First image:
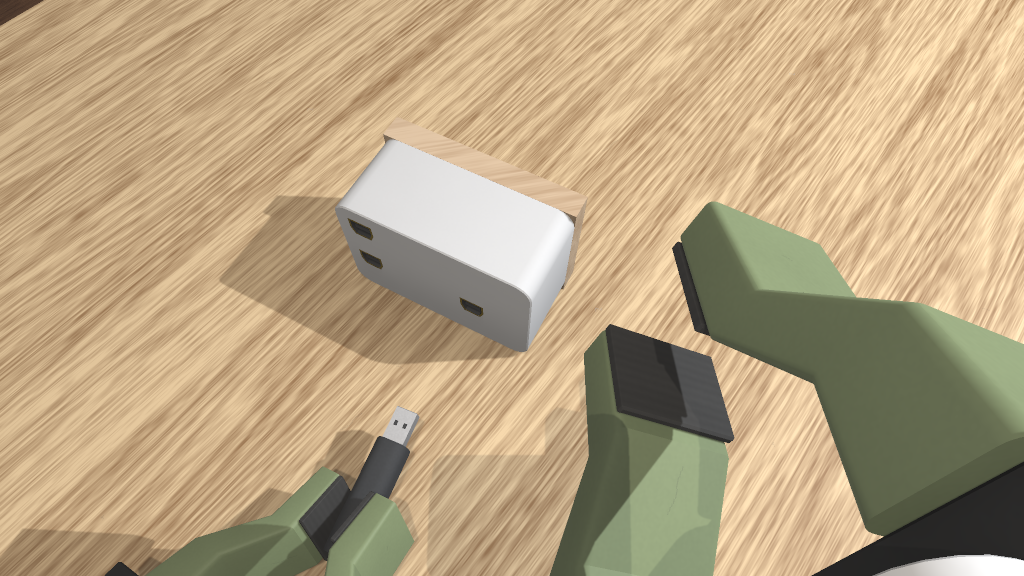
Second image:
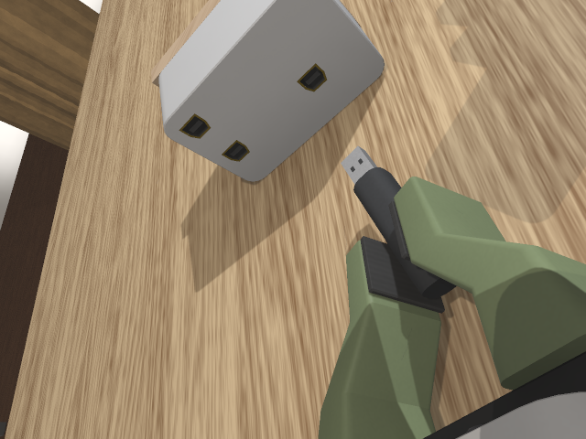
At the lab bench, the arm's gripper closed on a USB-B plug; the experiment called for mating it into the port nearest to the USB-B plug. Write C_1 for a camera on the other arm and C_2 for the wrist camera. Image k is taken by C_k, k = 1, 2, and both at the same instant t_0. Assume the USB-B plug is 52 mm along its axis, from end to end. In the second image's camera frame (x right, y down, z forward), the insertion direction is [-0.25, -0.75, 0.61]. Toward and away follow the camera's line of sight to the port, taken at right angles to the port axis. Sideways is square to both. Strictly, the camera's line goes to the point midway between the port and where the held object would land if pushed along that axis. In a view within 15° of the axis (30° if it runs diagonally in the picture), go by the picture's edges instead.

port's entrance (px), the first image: (471, 307)
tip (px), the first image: (409, 412)
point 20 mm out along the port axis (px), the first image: (445, 350)
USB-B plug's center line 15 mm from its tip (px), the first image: (390, 451)
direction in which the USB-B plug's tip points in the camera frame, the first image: [0.38, -0.85, 0.37]
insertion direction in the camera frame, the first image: [0.46, -0.78, 0.42]
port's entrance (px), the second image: (313, 79)
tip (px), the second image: (355, 157)
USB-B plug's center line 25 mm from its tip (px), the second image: (392, 211)
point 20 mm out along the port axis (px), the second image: (328, 109)
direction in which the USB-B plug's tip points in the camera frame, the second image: [-0.36, -0.72, 0.59]
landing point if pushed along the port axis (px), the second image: (315, 80)
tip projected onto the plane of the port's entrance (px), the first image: (472, 309)

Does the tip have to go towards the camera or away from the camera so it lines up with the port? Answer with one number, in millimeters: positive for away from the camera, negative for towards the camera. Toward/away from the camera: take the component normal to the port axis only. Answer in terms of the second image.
-1

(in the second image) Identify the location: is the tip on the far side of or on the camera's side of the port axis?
far side

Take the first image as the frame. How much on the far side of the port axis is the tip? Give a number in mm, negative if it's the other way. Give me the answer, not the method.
+1

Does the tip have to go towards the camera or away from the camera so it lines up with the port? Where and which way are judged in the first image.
towards
